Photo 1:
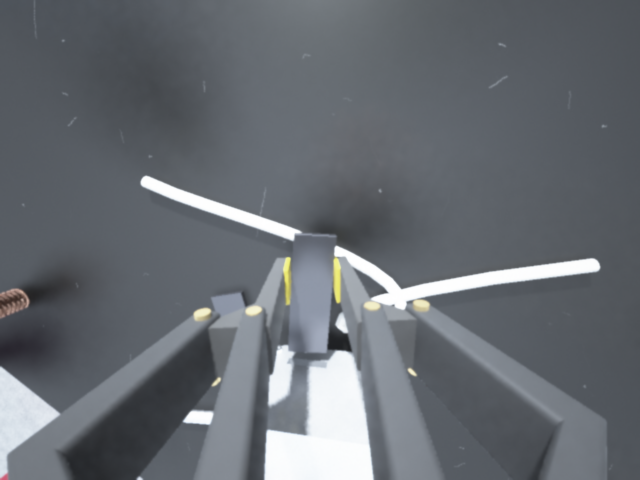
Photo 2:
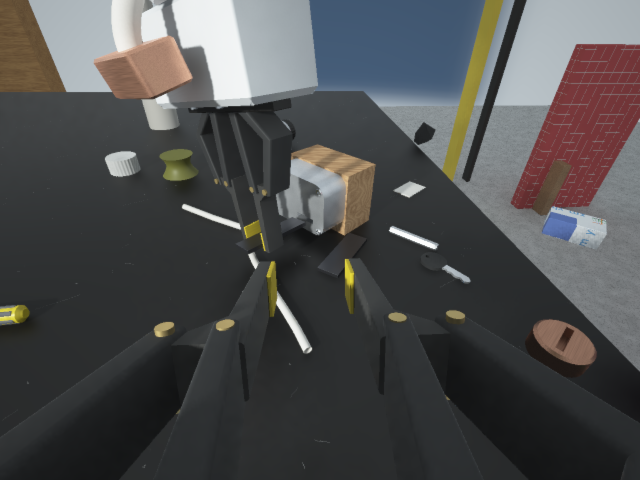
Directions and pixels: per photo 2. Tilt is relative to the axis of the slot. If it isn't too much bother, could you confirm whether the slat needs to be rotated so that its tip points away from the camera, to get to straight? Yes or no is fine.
Yes

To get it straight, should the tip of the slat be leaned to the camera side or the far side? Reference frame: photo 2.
Lean it 3° to the far side.

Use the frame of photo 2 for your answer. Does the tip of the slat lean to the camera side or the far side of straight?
It leans to the camera side, by 3°.

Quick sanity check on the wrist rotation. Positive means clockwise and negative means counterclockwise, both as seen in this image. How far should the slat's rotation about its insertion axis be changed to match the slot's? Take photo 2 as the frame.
10°

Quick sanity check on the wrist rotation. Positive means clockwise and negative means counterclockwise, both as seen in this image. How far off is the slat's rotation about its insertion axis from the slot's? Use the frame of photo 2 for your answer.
-10°
